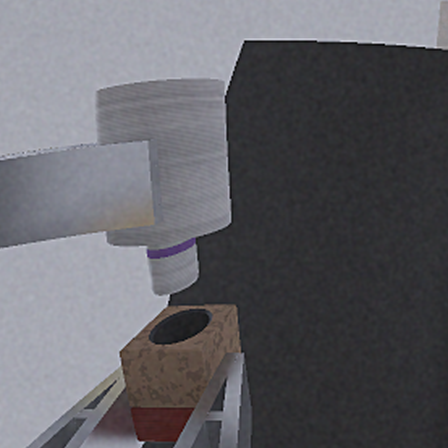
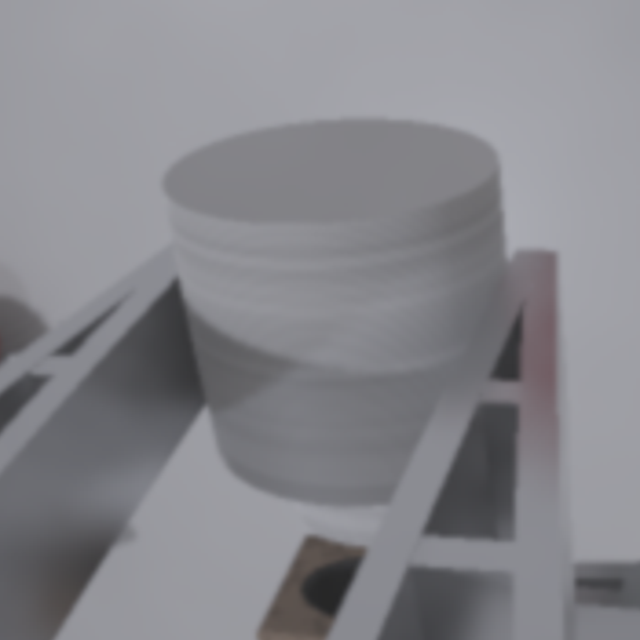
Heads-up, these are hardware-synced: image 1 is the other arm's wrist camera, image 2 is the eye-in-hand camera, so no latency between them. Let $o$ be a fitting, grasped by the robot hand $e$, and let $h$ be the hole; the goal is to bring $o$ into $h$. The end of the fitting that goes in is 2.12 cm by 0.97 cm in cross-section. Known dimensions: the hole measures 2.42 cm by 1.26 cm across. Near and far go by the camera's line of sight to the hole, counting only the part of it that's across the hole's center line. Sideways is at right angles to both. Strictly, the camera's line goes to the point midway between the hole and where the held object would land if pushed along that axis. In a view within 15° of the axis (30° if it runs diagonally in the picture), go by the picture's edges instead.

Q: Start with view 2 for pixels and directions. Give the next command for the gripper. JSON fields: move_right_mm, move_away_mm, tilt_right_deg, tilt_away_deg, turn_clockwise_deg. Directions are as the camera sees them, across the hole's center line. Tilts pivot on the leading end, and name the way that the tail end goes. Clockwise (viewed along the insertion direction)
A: {"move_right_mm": 0.0, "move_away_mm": 0.0, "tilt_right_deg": 0, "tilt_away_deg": 0, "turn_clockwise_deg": 0}

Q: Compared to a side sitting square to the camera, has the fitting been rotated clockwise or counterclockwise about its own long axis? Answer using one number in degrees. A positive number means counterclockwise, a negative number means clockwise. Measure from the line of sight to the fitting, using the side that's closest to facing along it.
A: -23
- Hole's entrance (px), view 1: (181, 325)
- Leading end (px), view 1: (176, 283)
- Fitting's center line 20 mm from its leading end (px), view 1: (167, 199)
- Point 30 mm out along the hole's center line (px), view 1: (167, 202)
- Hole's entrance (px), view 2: (396, 590)
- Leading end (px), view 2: (383, 523)
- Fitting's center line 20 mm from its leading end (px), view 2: (358, 382)
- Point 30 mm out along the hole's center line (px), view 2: (359, 387)
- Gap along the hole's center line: 1.07 cm
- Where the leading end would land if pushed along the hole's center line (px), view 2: (396, 590)
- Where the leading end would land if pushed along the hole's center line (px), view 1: (181, 325)
